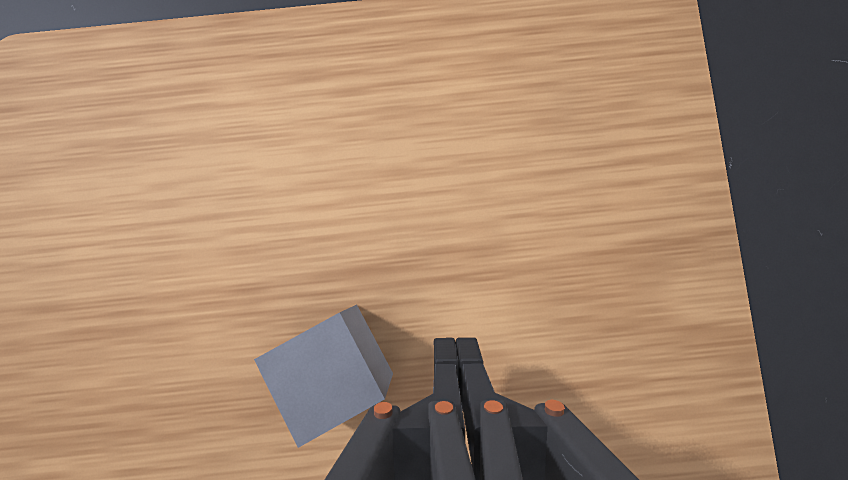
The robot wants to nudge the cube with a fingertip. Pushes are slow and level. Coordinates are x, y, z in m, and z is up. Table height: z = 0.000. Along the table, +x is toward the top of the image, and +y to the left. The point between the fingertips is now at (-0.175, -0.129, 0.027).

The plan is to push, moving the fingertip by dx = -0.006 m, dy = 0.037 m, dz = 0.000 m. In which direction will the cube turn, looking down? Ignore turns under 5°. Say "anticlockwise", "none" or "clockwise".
clockwise
